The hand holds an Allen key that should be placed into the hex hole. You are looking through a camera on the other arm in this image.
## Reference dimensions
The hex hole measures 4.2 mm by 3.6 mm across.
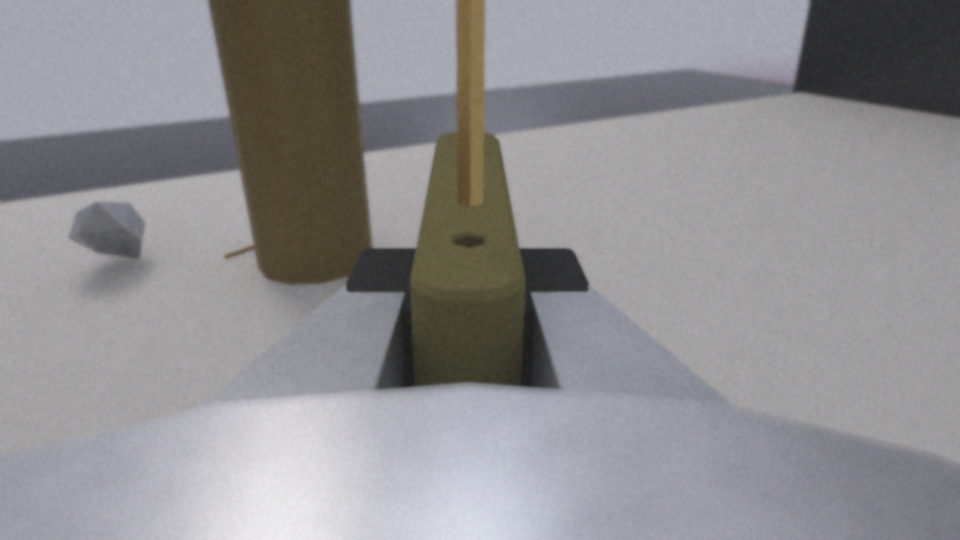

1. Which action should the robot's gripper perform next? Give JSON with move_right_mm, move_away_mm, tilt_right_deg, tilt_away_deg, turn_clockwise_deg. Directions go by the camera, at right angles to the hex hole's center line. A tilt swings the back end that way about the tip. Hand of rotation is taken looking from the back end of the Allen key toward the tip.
{"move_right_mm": 0.0, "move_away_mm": -0.1, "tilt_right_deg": 0, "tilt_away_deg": 0, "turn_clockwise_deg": 0}
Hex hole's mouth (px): x=469, y=239
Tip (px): x=470, y=203
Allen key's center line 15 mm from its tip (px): x=470, y=63
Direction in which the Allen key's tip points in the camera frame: [-0.01, 0.90, 0.43]
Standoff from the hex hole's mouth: 4 mm
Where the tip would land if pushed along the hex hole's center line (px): x=470, y=238
